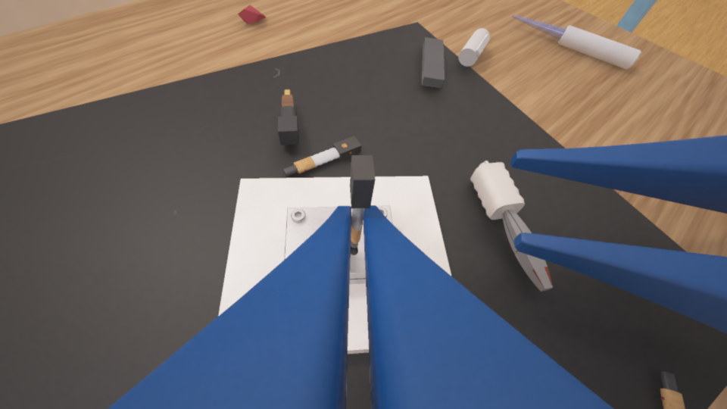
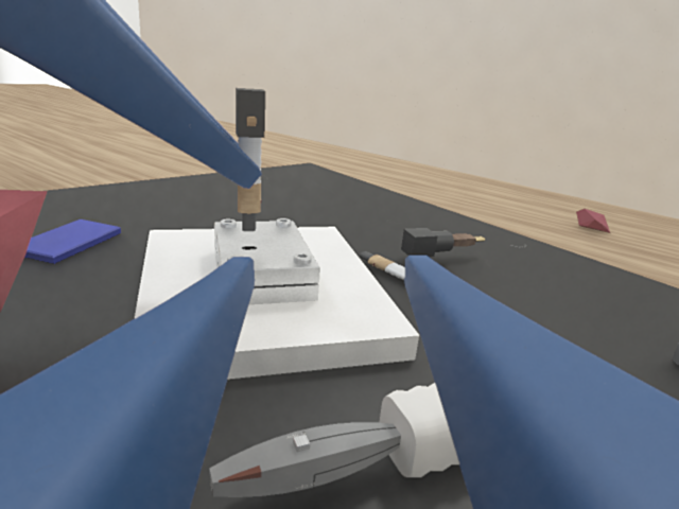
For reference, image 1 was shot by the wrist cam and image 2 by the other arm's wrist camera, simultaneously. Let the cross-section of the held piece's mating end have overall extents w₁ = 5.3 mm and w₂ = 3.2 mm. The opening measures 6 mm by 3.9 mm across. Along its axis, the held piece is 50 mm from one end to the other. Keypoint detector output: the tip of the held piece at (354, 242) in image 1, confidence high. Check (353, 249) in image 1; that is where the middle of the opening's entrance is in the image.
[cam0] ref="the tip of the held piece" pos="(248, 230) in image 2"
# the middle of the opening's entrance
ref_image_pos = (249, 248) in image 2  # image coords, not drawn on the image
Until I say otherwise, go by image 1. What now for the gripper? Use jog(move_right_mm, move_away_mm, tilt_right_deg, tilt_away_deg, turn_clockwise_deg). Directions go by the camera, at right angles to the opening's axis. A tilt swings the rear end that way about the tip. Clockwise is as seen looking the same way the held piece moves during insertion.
jog(0.1, 0.3, 0, 0, 0)

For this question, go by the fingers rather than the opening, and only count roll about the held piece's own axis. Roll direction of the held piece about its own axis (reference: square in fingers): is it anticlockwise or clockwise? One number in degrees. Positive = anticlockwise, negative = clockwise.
4
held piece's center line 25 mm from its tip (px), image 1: (357, 211)
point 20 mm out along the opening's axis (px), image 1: (356, 227)
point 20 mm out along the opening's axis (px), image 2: (250, 197)
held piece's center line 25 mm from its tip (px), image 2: (249, 164)
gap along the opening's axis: 7 mm
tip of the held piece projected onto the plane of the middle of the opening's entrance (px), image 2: (248, 247)
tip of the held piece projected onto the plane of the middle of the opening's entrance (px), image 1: (353, 249)
